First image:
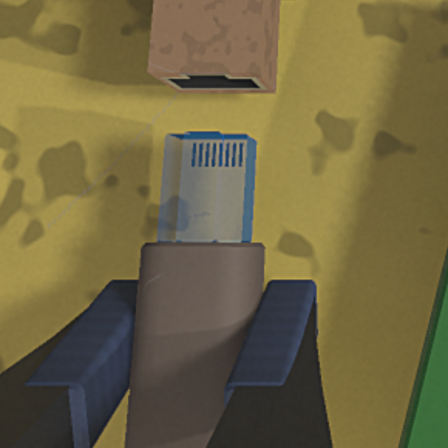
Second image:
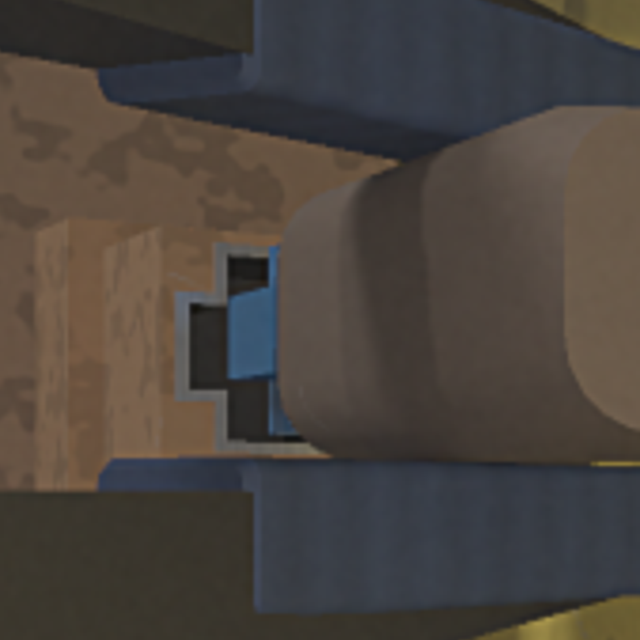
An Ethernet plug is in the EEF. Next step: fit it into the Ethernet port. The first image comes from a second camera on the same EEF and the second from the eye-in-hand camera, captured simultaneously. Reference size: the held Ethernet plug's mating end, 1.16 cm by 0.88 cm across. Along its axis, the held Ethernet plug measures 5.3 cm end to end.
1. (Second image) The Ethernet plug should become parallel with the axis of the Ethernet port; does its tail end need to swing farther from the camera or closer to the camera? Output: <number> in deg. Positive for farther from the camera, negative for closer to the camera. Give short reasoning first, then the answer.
If it were straight, the Ethernet plug would be seen about 16° from end-on
It's seen about 16° from end-on
Its tail end leans 16 - 16 = 0°
So: 0

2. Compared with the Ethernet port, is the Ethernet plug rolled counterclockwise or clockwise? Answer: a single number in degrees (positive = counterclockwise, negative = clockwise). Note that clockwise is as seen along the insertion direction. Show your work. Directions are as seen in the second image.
Across its tip, its midline runs from x=327, y=435 to x=327, y=252
Matched to the Ethernet port, that would run from x=327, y=435 to x=327, y=252
So it's rolled about 0°
So: 0
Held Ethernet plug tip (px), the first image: x=212, y=136
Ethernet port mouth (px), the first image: x=215, y=83
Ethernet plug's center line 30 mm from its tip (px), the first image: x=198, y=355
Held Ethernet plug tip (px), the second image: x=327, y=344
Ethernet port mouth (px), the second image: x=289, y=351
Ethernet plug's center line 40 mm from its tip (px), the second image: x=585, y=296
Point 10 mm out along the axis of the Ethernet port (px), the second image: x=337, y=342
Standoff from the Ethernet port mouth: 7.9 mm
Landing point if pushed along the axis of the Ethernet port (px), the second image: x=290, y=350
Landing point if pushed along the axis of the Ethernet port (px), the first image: x=215, y=83
